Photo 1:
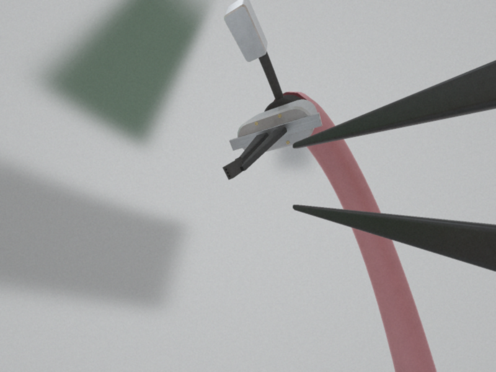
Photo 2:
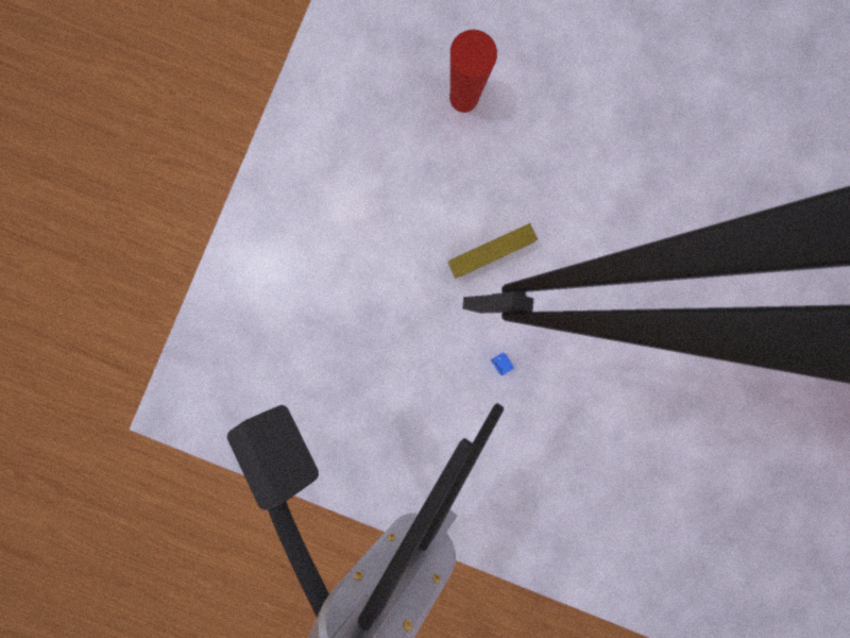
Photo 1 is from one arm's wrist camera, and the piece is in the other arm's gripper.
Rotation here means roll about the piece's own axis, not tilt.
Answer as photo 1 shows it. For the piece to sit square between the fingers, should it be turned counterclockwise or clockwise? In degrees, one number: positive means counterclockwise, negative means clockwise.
-9
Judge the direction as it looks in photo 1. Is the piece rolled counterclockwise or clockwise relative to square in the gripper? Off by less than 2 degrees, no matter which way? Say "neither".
Counterclockwise
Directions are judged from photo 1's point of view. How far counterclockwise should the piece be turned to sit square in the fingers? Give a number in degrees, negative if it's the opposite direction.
-9
